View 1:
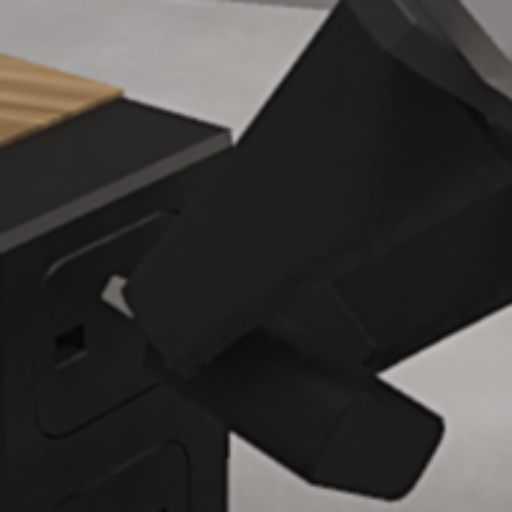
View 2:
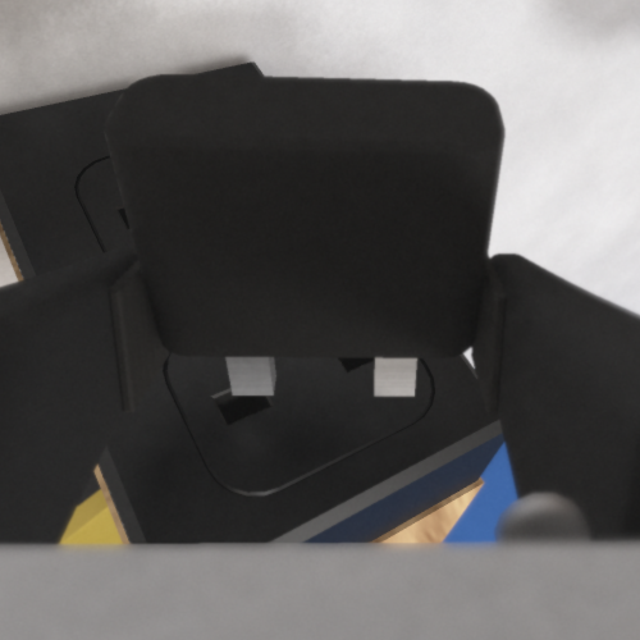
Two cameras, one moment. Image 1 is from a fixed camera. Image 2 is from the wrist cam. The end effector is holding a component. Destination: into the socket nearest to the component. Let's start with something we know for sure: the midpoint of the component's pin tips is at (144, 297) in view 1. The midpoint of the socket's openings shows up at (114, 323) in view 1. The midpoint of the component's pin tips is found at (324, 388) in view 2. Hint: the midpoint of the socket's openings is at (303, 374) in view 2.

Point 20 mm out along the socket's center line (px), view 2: (312, 308)
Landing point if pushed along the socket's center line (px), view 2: (321, 406)
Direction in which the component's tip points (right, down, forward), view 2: [-0.04, 0.75, 0.66]

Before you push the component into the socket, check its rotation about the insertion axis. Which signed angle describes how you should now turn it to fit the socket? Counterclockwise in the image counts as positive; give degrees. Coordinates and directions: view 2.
+32°

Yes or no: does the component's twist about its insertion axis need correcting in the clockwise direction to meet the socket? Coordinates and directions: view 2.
No
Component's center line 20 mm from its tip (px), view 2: (319, 295)

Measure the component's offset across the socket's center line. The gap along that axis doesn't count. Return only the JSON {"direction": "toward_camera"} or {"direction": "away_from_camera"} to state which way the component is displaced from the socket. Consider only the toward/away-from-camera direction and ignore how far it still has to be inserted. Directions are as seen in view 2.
{"direction": "toward_camera"}

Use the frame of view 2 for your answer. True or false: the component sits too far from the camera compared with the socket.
False
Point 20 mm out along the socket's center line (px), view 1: (207, 357)
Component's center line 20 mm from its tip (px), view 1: (237, 358)
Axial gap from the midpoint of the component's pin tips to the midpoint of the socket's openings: 6.4 mm

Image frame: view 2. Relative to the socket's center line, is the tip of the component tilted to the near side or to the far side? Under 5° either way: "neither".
Near side

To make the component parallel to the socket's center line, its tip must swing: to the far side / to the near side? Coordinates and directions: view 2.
Far side

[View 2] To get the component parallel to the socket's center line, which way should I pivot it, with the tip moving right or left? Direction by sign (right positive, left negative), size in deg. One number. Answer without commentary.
-9

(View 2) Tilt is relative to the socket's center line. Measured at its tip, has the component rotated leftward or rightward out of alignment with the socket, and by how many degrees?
Rightward, 9°
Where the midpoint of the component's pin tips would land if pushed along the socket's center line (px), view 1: (114, 287)

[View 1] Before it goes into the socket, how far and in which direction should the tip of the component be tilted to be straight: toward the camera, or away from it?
8° away from the camera

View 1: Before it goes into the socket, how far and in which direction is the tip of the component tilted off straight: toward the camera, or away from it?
8° toward the camera

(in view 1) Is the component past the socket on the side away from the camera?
No
